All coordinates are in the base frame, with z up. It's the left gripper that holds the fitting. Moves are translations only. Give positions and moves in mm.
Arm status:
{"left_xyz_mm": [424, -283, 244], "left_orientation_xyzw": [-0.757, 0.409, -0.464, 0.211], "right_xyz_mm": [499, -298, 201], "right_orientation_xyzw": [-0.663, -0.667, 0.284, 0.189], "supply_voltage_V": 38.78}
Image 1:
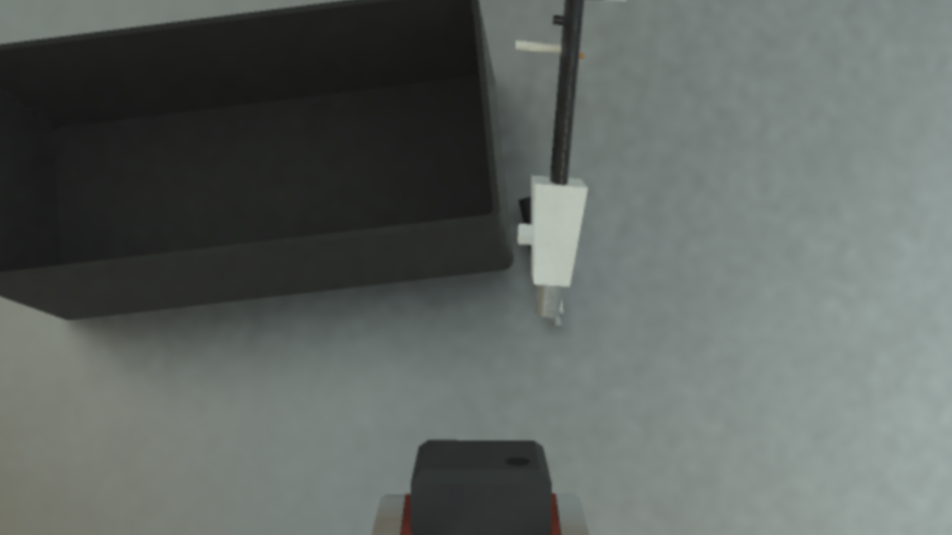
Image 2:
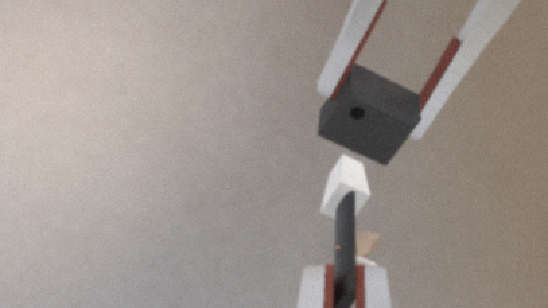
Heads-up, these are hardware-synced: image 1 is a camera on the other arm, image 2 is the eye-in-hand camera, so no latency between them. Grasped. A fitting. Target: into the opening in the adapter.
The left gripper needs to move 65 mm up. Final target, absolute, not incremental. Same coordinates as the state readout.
[424, -283, 309]
